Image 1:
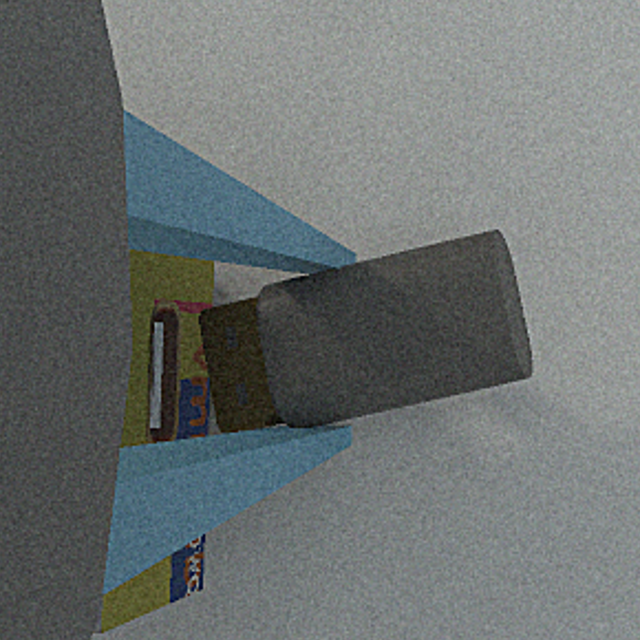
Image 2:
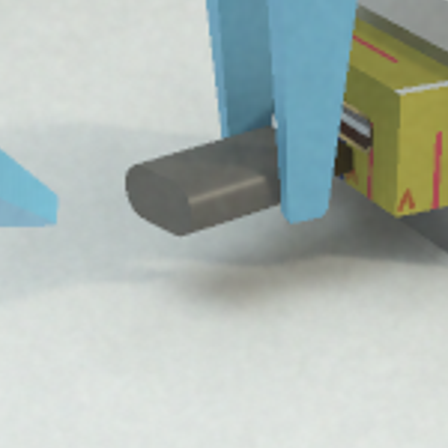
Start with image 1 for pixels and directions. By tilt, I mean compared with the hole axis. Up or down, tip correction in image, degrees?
Up 13°
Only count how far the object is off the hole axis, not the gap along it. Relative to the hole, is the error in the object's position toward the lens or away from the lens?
Away from the lens
